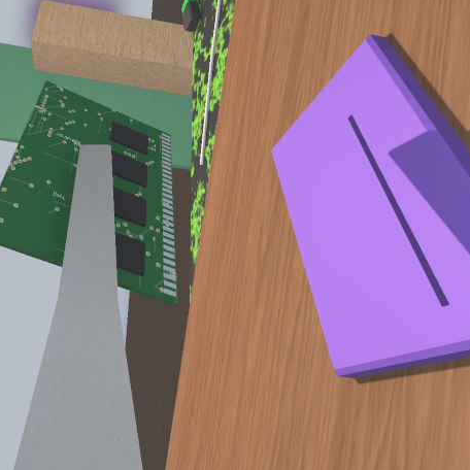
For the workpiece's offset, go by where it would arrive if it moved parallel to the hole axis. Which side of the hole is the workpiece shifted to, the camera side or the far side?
The far side, 9.7 mm.
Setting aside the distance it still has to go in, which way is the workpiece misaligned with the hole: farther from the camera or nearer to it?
Farther
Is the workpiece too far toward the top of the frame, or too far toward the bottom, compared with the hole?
Too far toward the bottom
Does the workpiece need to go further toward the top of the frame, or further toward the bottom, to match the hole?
Further toward the top
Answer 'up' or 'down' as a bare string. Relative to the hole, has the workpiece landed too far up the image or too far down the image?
down
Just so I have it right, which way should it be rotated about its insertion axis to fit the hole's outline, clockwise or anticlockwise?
Clockwise
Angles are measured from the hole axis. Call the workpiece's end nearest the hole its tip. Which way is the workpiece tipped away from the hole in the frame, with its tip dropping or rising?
dropping
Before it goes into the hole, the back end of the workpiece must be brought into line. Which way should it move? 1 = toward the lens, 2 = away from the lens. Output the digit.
2
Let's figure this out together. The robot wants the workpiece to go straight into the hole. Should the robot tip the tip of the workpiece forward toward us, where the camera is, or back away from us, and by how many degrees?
Forward toward us, 9 degrees.
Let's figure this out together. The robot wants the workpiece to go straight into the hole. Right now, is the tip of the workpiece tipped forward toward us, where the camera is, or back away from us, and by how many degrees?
Back away from us, 9 degrees.
